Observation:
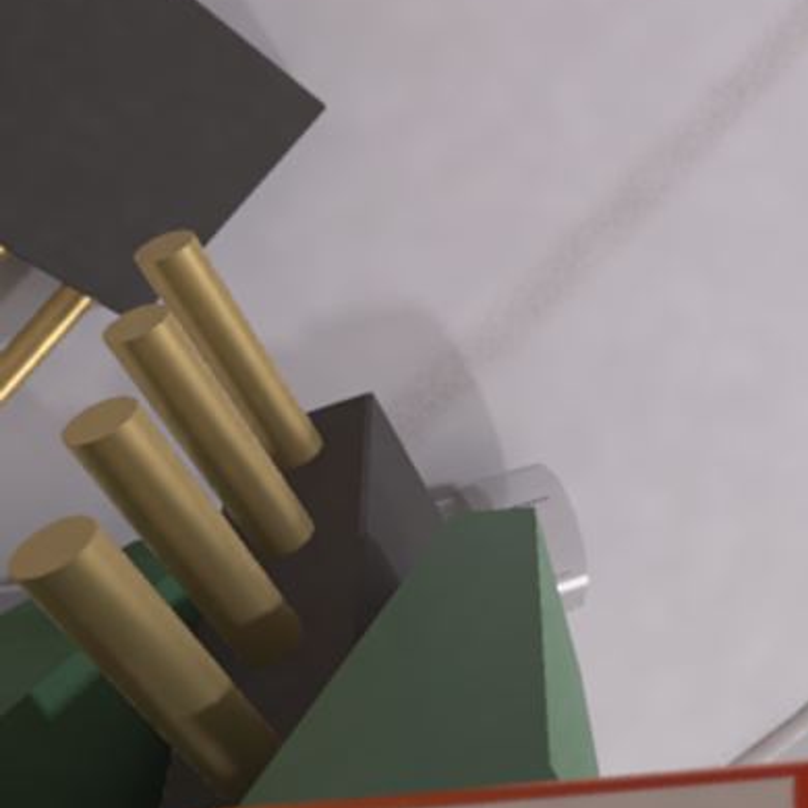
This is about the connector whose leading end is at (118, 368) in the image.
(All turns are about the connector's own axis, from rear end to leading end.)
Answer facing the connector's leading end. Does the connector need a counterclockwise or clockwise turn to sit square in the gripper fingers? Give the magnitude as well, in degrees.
Clockwise, 14.2°
